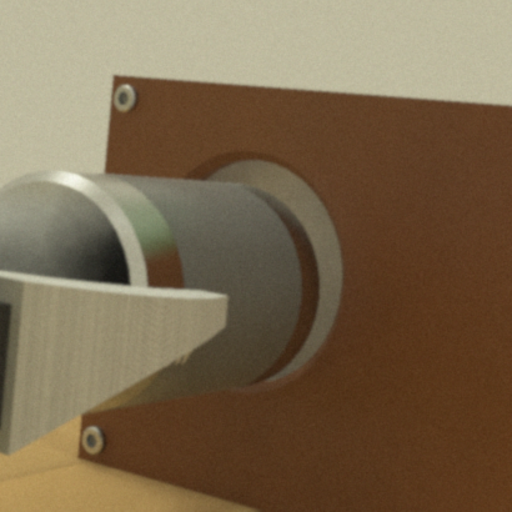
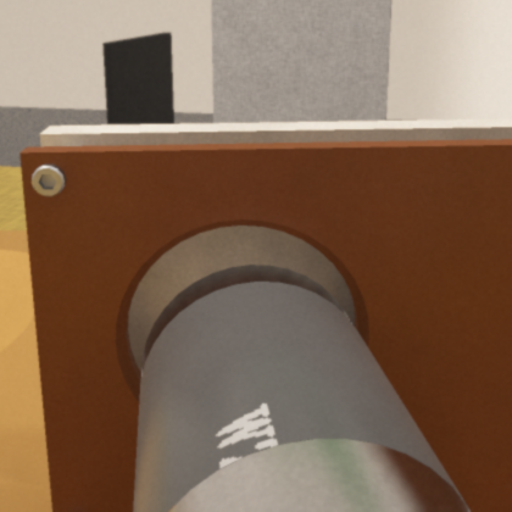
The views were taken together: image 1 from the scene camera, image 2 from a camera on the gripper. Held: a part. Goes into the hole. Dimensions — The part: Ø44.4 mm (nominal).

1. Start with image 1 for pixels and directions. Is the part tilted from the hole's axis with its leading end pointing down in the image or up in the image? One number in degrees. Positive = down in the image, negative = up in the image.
1
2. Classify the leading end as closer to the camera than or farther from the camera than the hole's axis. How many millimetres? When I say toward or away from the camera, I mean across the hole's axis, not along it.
Closer, 0.8 mm
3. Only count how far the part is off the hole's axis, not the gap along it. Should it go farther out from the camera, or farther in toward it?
Farther out from the camera, 0.8 mm.
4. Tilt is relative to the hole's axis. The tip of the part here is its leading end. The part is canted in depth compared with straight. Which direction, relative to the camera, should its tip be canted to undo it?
Toward the camera
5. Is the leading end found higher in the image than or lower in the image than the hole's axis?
Lower
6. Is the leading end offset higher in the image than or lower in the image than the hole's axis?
Lower
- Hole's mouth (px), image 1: (242, 270)
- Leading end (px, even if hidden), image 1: (234, 284)
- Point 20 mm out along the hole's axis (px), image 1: (188, 274)
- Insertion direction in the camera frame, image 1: [0.57, 0.08, 0.82]
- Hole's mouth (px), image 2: (242, 339)
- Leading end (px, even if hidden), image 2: (250, 362)
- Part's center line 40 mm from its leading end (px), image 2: (287, 506)
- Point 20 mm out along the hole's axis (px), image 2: (246, 397)
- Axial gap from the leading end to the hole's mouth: 4.4 mm
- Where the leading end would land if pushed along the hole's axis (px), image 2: (249, 351)
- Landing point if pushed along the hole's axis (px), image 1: (246, 283)
